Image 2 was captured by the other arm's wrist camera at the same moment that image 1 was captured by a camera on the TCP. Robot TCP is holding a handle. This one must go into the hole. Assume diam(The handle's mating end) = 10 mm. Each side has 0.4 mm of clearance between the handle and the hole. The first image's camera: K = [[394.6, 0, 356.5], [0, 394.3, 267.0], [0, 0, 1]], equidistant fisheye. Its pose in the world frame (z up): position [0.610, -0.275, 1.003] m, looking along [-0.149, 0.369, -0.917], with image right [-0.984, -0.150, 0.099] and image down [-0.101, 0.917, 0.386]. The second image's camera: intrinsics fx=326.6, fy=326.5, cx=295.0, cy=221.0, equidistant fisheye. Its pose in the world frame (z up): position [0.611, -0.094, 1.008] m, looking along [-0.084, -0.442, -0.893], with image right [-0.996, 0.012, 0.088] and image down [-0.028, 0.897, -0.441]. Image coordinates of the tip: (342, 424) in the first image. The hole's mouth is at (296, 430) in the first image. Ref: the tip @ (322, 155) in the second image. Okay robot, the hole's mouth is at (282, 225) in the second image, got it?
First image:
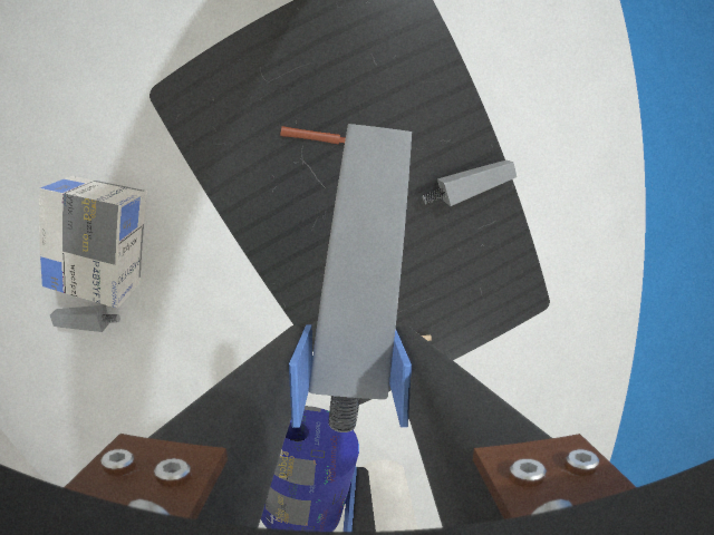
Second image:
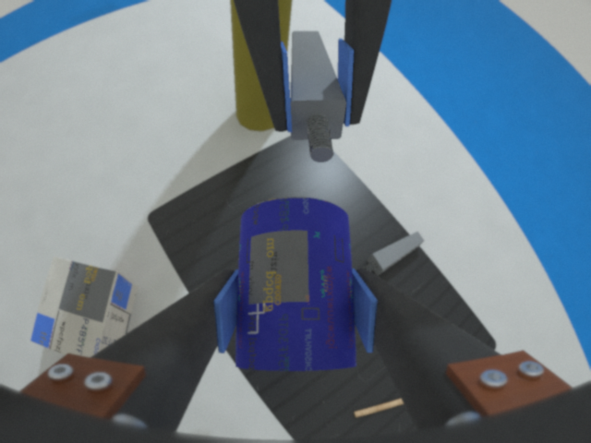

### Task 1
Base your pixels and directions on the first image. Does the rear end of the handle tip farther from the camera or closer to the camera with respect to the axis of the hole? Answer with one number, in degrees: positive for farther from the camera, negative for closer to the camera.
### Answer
8
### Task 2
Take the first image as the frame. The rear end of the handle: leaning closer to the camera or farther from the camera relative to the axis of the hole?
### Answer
Farther
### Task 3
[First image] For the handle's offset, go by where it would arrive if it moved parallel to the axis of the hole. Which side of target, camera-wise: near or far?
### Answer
Near.
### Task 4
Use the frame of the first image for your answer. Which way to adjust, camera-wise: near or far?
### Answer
Far.
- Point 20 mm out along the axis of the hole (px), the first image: (299, 397)
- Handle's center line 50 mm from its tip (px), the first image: (358, 293)
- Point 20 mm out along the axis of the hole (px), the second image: (282, 183)
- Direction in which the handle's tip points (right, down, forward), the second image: [0.05, 0.86, -0.51]
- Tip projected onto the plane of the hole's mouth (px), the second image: (324, 209)
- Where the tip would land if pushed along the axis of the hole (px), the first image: (334, 463)
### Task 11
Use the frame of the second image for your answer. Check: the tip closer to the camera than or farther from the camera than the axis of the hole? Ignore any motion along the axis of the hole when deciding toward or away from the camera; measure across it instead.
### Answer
Closer
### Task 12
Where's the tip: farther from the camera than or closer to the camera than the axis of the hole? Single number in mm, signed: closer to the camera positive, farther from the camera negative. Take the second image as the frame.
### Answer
14.7
